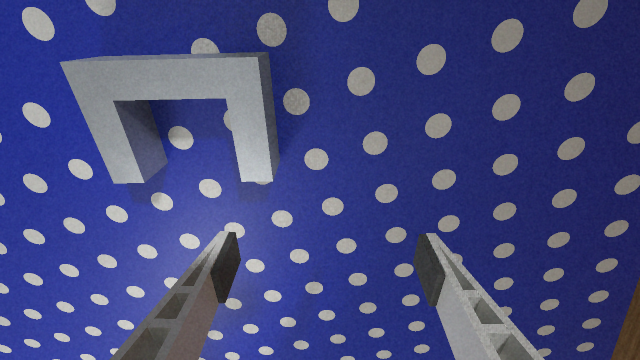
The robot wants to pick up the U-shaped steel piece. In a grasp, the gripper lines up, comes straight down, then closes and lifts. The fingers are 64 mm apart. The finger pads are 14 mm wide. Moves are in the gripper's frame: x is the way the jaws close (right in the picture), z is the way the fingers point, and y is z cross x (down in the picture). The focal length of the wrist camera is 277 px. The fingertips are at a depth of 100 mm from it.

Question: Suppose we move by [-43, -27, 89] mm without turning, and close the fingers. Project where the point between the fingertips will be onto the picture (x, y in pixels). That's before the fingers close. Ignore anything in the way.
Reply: [255, 108]

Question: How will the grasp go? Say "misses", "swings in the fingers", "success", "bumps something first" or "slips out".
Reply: success

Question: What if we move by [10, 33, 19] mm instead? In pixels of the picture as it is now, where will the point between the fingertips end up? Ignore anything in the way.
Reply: [347, 271]

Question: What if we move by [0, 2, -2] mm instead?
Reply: [326, 255]
